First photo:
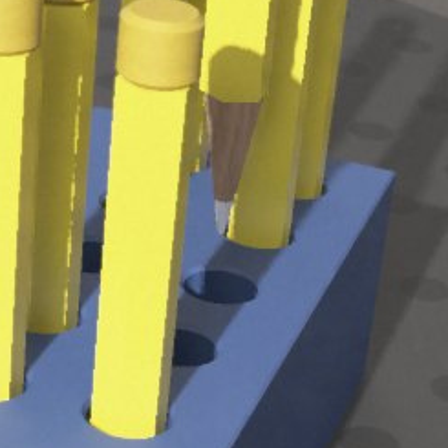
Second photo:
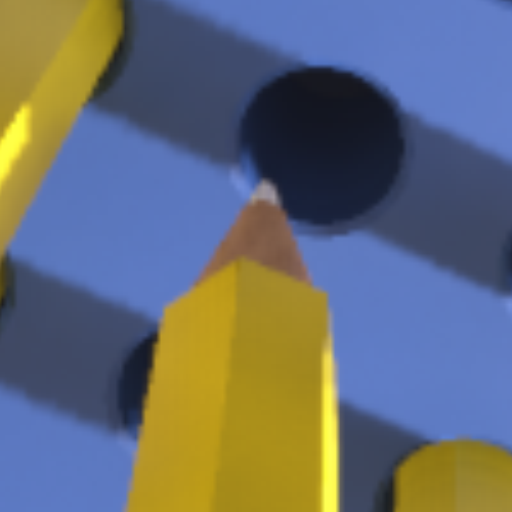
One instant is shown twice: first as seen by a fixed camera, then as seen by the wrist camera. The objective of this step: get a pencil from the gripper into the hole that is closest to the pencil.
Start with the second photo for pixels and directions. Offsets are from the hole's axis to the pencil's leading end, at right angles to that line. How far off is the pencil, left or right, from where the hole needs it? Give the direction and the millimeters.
3 mm left

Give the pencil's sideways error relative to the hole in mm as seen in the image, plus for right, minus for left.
-3 mm

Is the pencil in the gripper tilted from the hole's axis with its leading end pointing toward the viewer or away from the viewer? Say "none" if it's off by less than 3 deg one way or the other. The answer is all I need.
none

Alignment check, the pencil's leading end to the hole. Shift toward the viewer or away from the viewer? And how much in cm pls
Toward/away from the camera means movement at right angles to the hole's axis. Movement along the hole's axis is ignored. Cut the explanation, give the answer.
0.1 cm toward

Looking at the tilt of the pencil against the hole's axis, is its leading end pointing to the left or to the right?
left

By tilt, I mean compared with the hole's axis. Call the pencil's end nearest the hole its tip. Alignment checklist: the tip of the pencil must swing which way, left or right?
right
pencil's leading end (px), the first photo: (220, 232)
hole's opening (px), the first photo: (221, 284)
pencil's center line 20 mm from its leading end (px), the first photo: (231, 118)
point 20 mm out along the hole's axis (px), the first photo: (233, 169)
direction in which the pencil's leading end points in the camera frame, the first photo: [-0.10, 0.83, 0.55]
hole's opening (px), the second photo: (319, 149)
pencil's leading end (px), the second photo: (265, 189)
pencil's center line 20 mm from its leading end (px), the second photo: (253, 308)
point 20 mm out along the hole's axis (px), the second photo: (301, 250)
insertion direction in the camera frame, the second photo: [0.00, -0.26, 0.97]
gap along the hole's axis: 0.8 cm
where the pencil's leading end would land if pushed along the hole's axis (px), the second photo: (274, 153)
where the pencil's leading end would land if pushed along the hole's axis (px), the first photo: (216, 274)

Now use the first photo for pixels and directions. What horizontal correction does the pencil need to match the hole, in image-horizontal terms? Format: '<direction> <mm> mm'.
right 1 mm

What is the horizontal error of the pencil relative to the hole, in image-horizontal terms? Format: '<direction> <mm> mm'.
left 1 mm
